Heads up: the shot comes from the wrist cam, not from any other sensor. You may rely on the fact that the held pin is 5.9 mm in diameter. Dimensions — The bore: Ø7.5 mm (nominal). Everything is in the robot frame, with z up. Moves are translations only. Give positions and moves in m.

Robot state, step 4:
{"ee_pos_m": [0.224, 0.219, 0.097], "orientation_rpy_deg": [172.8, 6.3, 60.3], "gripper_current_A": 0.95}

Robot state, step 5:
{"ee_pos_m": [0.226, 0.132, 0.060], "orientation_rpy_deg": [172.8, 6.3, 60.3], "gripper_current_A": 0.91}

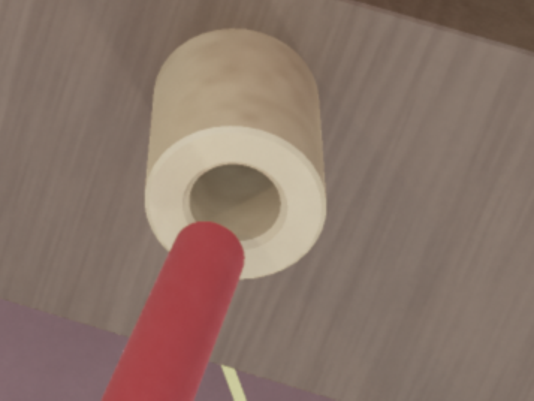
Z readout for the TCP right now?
0.060 m
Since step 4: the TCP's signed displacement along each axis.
[0.002, -0.087, -0.037]
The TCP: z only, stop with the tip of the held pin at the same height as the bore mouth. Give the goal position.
[0.226, 0.132, 0.057]
